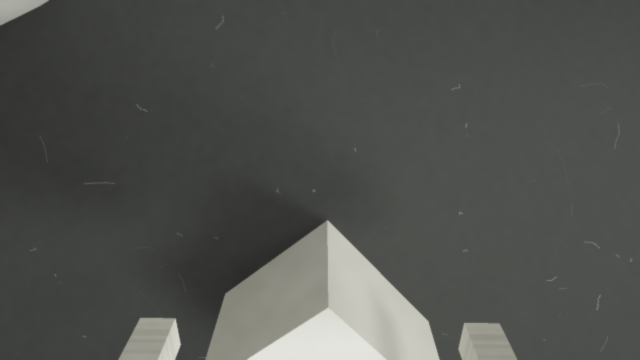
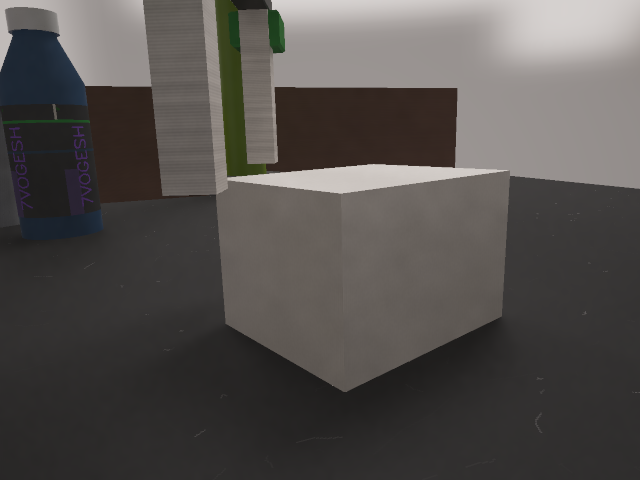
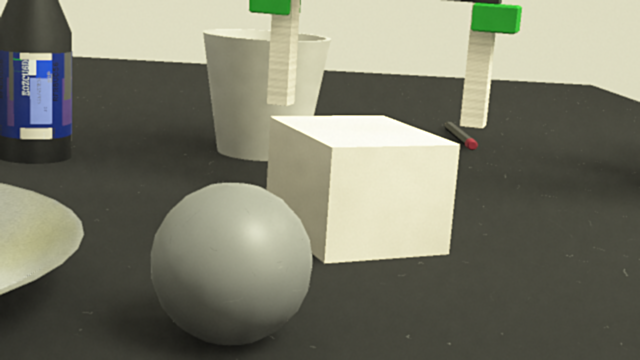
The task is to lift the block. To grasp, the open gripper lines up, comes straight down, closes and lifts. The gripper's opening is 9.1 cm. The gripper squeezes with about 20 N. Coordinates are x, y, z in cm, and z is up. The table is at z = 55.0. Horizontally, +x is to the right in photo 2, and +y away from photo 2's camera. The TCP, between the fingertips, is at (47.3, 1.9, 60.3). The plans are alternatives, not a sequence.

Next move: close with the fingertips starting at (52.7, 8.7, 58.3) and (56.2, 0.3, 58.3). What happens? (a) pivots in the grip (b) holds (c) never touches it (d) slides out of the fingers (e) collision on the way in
d

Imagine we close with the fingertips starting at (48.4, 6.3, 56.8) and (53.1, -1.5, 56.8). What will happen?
It's held firmly, and lifts cleanly.

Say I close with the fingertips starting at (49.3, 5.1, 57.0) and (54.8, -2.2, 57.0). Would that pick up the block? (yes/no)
yes

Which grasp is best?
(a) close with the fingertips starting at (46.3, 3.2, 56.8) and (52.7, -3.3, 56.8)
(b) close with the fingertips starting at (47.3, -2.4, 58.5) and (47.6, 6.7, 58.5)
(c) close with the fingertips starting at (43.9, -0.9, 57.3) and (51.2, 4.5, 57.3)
(a)
